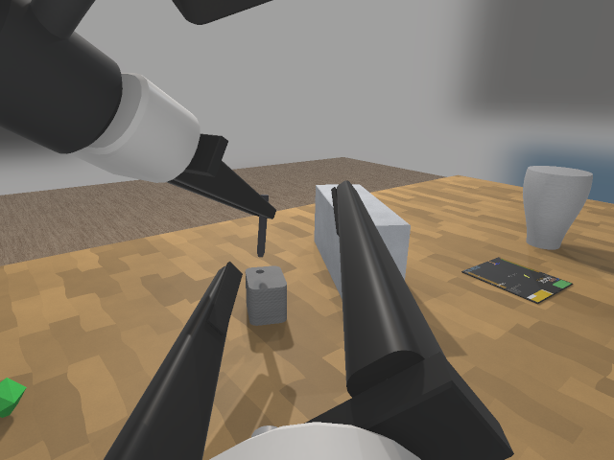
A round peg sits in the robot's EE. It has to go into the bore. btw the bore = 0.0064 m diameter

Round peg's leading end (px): (260, 256)
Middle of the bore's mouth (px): (260, 271)
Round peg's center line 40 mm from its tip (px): (264, 203)
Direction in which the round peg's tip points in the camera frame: [-0.09, 0.97, 0.21]
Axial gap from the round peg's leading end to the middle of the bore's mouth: 14.7 mm
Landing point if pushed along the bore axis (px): (260, 274)
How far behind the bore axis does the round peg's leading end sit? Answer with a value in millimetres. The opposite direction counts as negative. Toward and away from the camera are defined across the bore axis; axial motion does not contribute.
-5.1
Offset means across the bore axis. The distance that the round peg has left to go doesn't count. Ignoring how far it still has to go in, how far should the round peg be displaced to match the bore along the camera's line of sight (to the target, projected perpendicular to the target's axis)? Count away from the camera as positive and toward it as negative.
+5.1 mm
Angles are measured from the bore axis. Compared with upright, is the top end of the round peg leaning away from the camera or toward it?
away
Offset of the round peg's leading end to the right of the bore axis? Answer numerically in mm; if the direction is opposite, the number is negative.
0.6
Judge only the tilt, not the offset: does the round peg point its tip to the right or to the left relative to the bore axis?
Left
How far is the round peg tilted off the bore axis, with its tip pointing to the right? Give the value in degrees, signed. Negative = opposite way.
-5
